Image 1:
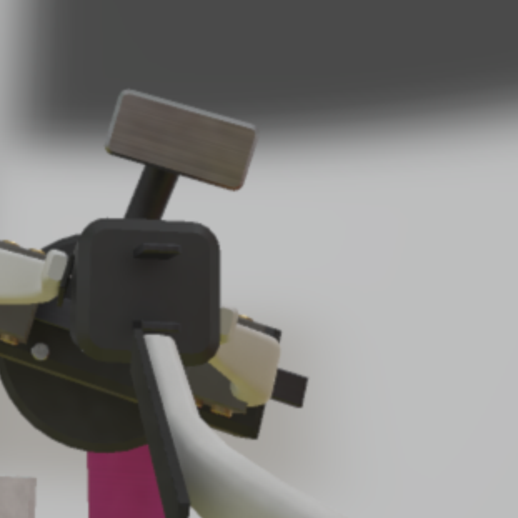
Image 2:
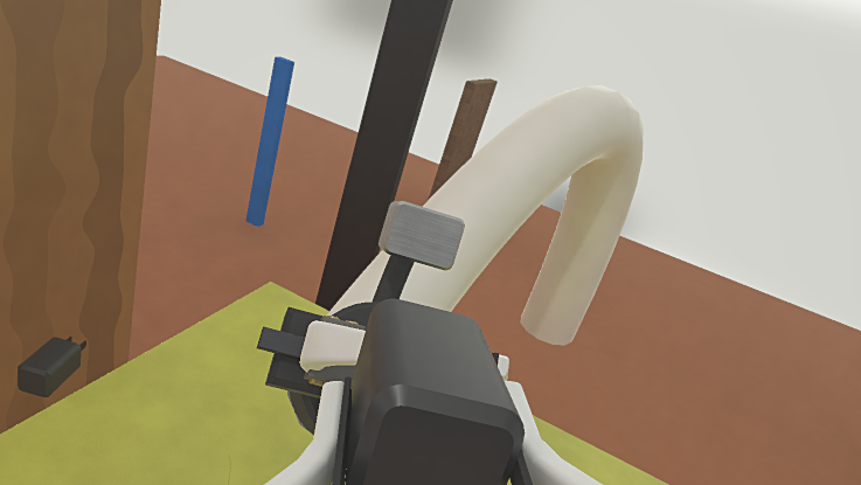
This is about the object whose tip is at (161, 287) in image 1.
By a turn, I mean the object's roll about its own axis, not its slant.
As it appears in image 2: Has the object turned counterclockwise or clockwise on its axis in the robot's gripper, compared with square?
Clockwise
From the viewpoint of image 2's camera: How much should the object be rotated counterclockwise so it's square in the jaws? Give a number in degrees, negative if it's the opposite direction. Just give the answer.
15.1
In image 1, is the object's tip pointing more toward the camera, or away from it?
Toward
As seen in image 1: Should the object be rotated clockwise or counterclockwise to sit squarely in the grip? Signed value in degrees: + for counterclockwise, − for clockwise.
-15.1
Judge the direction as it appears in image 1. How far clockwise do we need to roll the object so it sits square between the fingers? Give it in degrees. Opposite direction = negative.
15.1
